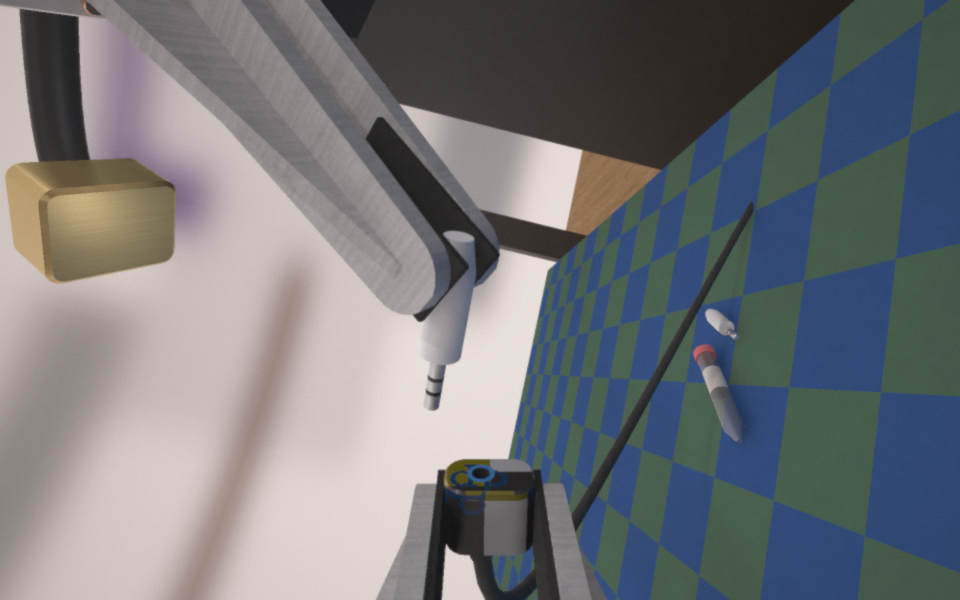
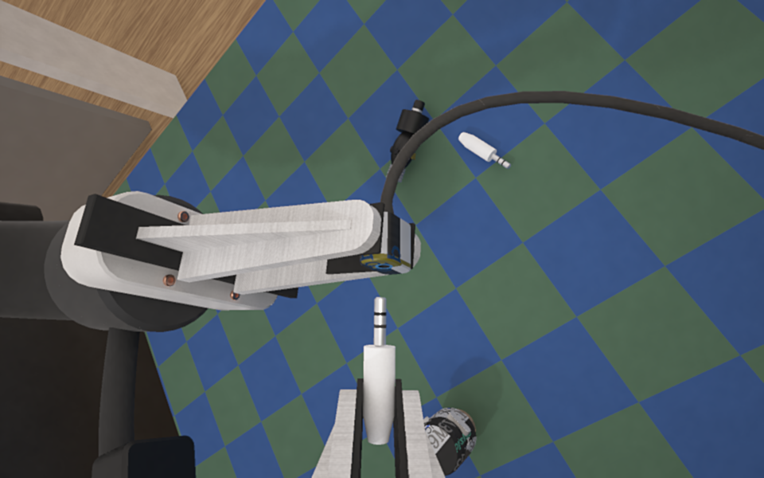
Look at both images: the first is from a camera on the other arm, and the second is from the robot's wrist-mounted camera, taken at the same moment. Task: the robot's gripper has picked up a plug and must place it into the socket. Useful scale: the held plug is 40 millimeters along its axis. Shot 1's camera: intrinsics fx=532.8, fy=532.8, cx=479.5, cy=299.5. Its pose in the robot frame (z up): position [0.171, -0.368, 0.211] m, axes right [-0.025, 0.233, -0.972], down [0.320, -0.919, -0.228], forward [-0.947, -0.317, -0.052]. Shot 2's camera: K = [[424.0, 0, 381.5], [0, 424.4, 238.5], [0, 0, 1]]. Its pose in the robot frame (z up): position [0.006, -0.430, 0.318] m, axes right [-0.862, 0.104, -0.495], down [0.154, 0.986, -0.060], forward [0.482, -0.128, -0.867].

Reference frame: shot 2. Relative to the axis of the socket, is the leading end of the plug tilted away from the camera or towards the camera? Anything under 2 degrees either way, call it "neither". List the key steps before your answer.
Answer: If it were straight, the plug would be seen about 79° from end-on
It's seen about 90° from end-on
Its back end leans 90 - 79 = 11° away from the camera, so its leading end points towards the camera
So: Towards
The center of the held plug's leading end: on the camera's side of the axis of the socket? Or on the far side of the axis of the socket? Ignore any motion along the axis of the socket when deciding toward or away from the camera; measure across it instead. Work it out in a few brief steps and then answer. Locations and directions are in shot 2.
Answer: Shot 2: leading end at [380, 297], socket at [383, 266]
Shot 1: leading end at [430, 407], socket at [481, 473]
Let g be the gap along the axis, d the offset away from shot 2's camera, and s the offset to the right in shot 2
s ≈ -0.9 mm
In shot 2 it looks 9.0 mm out along the axis: 0.96 g + 0.26 d = 9.0
In shot 1 it looks -11.0 mm across the axis (right is positive): 0.85 d + 0.53 s = -11.0
Solving: g = 12.7 mm, d = -12.4 mm
So: Camera's side
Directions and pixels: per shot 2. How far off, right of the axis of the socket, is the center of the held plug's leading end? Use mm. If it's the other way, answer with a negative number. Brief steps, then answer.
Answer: Leading end at [380, 297], socket at [383, 266]
Gap along the axis ≈ 12.7 mm
Pushed straight in, it lands at [381, 255]
Its miss has a component of 2.9 px left
Scale that way ≈ 3.17 px/mm
Offset = 2.9 / 3.17 = 0.9 mm
So: -0.9
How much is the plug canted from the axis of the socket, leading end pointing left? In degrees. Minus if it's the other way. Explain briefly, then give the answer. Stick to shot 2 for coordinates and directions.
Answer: Leading end at [380, 297]
30 mm back along its center line: [378, 404]
If it were straight, that would be at [378, 408]
The difference has a component of 0.2 px left
At about 3.63 px/mm, that's 0.2 / 3.63 = 0.1 mm
Its back end leans asin(0.1 / 30) = 0° that way
So: 0
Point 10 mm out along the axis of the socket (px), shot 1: [481, 433]
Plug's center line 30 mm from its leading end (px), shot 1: [451, 283]
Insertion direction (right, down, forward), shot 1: [0.00, 0.95, 0.32]
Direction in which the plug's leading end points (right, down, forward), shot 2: [0.02, -0.99, 0.13]
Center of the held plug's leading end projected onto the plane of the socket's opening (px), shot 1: [432, 457]
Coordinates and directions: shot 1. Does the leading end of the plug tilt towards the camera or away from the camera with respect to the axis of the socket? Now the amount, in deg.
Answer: Away, 7 degrees
